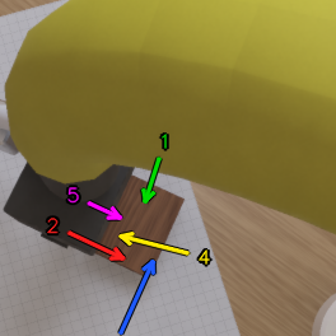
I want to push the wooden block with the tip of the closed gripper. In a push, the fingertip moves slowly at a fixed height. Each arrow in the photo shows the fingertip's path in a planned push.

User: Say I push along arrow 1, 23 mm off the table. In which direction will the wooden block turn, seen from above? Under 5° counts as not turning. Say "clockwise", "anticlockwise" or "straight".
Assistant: straight
